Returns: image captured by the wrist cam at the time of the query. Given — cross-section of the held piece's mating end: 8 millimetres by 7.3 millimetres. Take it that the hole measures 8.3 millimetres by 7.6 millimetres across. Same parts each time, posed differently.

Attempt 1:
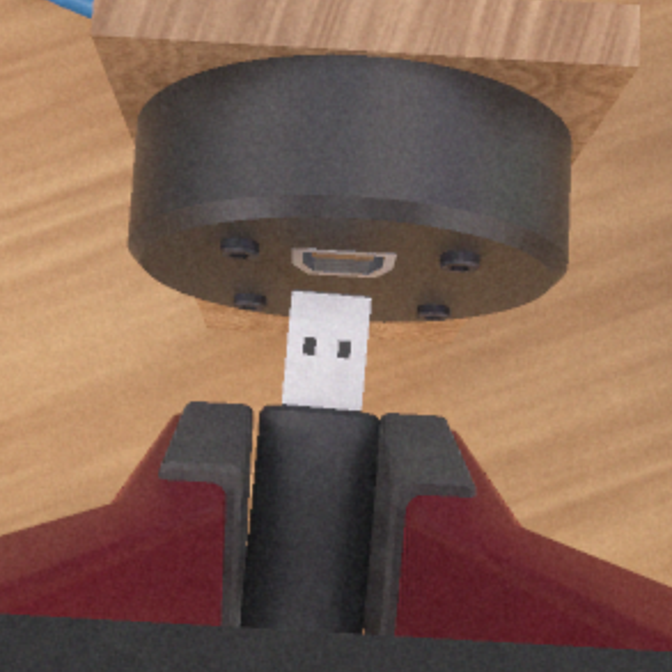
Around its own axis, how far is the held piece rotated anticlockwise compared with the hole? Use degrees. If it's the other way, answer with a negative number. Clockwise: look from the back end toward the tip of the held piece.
-1

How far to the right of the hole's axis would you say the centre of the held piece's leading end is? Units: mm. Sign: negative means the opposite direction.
-1

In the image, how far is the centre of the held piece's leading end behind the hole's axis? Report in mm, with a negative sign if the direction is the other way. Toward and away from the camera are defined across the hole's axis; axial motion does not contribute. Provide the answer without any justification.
1

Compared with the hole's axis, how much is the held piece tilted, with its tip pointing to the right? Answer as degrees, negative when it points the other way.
2

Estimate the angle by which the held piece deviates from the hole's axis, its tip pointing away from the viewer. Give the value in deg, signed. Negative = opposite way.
-3

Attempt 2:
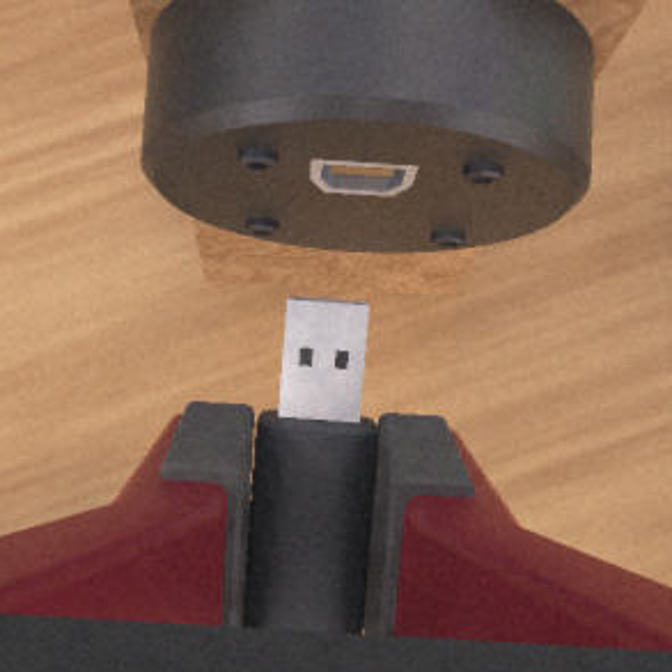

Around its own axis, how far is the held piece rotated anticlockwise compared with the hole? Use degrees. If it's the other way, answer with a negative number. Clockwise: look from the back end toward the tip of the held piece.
0

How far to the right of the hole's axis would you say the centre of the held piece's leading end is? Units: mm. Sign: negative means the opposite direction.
-3

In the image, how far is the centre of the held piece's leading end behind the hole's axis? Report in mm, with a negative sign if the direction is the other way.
0

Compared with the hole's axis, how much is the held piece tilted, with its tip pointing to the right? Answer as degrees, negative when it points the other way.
1

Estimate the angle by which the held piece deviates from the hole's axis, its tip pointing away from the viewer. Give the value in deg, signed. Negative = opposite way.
-13

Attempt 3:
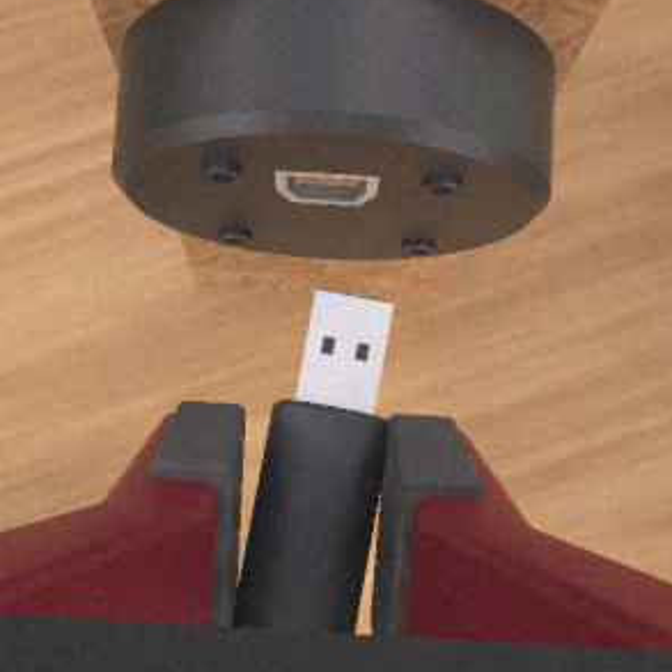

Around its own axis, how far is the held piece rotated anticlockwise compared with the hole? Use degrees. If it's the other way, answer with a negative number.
-1

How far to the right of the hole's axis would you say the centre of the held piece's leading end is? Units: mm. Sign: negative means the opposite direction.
3

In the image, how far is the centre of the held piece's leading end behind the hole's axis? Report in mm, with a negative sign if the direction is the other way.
3

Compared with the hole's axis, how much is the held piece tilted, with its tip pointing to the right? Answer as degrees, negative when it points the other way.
7

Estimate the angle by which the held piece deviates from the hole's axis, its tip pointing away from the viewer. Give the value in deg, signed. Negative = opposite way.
0

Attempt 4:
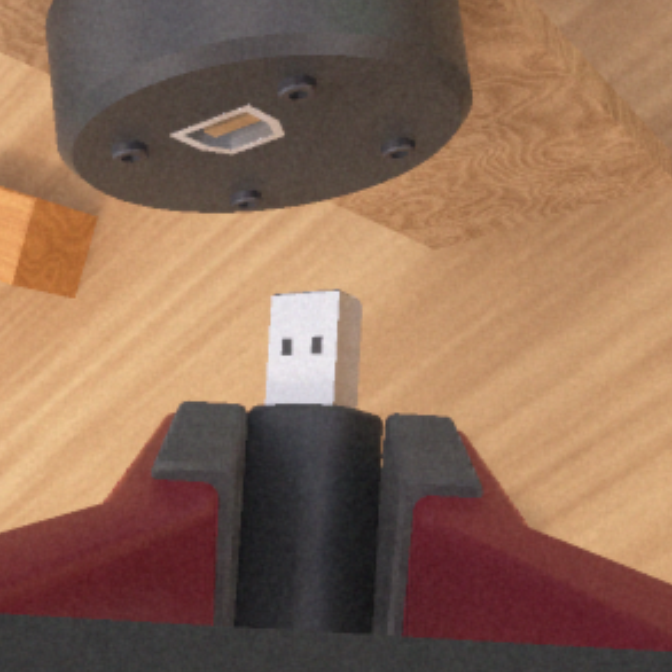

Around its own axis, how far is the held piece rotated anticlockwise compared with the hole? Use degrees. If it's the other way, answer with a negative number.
0

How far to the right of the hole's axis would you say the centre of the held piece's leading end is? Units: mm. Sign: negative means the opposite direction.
7

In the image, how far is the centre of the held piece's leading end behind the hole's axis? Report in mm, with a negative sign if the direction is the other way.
-3

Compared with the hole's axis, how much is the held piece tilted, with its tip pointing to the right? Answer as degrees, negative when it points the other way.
11

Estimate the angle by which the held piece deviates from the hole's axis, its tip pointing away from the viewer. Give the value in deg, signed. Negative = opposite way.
-2

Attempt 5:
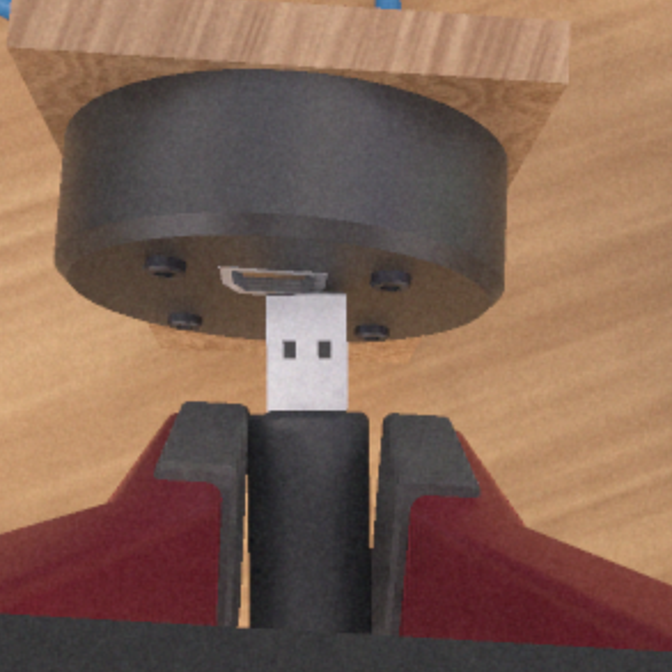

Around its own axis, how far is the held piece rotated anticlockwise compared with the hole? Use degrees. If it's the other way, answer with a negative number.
0

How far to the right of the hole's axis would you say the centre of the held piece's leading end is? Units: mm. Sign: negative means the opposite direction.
3

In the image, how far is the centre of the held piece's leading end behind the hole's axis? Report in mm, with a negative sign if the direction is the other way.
2

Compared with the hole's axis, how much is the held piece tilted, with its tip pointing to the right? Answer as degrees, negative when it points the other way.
-4

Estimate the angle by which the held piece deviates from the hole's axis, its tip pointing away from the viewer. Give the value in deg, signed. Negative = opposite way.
-7

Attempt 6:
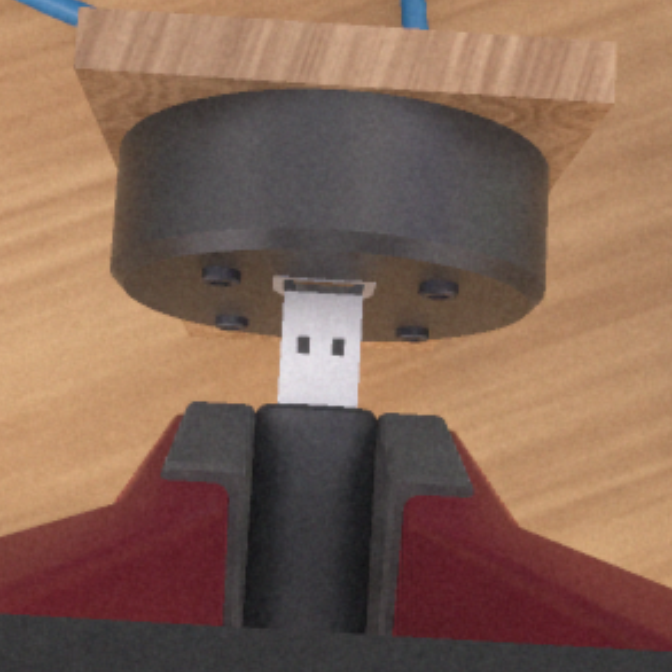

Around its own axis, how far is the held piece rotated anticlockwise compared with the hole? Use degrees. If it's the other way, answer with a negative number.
0

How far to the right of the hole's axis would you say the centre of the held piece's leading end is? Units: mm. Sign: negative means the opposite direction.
0

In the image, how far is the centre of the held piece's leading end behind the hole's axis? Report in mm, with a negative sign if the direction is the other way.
0

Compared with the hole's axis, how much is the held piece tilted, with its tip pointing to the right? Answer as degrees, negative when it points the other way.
0

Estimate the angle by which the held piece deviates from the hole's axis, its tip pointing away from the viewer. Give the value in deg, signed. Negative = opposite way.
0

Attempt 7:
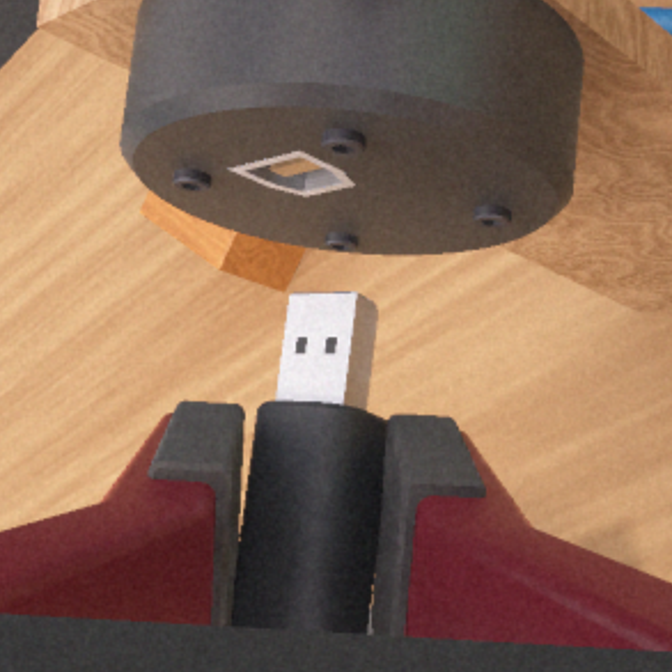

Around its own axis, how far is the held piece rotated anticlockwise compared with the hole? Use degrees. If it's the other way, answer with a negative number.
-14

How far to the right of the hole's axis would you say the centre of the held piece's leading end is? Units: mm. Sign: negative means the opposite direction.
6

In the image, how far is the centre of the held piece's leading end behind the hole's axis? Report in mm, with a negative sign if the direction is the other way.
5

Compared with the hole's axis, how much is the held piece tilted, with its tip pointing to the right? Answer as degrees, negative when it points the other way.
1

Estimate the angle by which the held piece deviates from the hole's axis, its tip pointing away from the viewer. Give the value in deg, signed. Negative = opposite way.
1

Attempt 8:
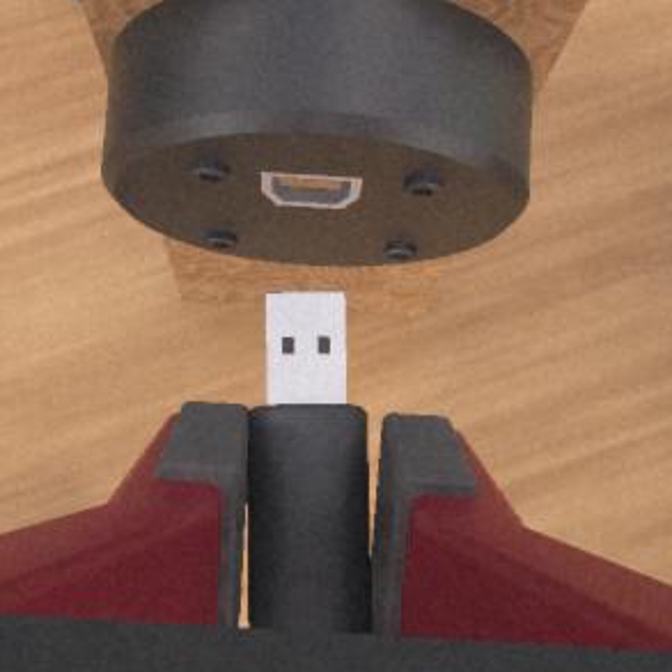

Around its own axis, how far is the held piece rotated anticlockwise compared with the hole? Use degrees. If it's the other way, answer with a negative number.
0

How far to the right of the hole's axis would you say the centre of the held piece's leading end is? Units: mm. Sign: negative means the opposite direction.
0

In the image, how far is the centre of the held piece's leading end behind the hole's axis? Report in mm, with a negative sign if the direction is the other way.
0

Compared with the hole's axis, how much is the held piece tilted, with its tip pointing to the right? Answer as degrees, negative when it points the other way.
-4

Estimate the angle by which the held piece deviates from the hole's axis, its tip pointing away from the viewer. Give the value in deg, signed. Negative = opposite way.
-1
